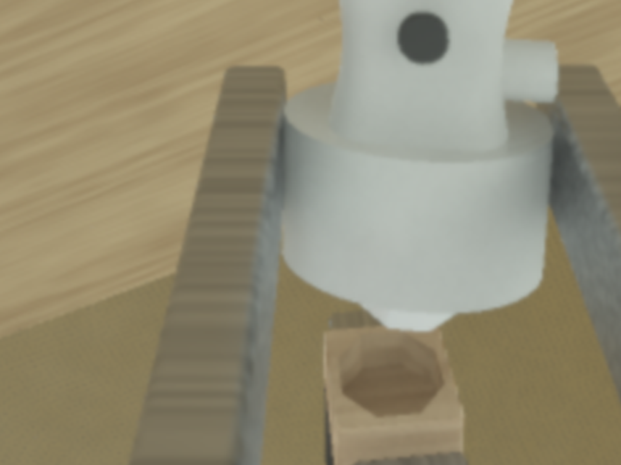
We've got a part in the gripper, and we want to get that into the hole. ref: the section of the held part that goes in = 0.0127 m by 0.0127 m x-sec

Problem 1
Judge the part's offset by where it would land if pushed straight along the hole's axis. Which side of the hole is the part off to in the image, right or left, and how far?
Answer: Right, 2.4 mm
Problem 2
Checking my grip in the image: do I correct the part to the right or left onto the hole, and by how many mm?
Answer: Left, 2.4 mm
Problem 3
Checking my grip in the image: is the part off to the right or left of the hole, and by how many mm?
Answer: Right, 2.4 mm
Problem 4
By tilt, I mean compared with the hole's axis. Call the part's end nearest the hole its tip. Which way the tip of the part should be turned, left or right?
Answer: It should be turned to the right.
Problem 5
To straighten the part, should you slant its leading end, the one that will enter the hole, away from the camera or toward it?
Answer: away
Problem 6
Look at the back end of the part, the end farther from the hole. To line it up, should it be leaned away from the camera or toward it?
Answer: Toward it
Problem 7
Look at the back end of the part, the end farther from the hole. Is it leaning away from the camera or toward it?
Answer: Away
